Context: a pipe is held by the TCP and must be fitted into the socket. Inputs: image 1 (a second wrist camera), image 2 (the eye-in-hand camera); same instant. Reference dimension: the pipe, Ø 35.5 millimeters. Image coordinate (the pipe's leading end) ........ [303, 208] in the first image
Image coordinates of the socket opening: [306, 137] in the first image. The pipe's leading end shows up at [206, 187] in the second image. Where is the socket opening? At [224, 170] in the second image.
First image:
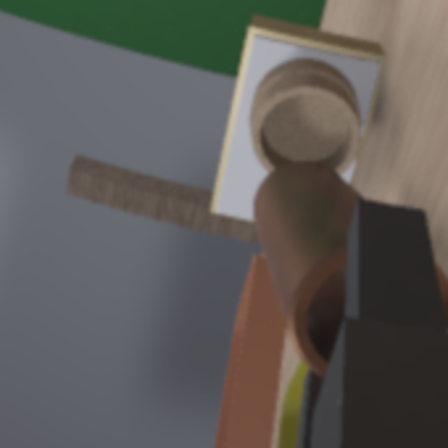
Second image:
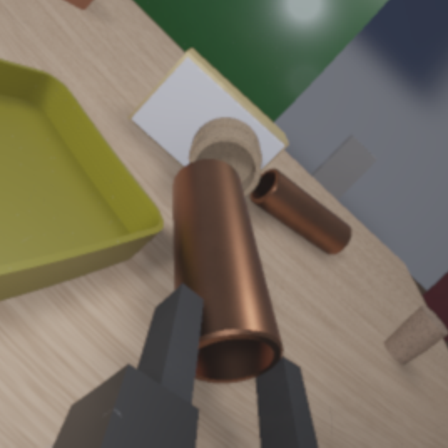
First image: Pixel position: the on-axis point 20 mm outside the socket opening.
[306, 156]
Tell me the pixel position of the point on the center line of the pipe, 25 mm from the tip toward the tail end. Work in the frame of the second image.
[210, 218]
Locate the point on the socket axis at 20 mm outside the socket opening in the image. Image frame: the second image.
[224, 182]
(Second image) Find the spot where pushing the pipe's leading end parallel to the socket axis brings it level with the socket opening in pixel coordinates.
[211, 159]
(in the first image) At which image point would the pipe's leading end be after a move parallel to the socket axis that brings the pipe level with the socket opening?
[302, 161]
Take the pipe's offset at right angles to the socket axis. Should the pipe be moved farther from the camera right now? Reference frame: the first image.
No
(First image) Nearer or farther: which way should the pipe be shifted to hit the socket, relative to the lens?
Nearer
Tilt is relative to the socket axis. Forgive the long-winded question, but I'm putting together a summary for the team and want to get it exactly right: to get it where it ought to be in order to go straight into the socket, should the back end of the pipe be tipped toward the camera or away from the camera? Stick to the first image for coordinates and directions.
Away
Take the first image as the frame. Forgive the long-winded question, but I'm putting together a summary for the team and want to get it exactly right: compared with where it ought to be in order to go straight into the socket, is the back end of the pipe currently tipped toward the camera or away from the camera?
Toward
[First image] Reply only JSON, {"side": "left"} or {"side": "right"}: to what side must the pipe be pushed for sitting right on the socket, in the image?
{"side": "right"}
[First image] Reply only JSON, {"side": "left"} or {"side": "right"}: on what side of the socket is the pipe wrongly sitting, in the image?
{"side": "left"}
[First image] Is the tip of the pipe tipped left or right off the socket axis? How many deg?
7.7 deg left
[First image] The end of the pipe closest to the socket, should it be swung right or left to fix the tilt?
It should be swung right.
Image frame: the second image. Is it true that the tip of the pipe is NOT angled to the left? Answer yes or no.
no
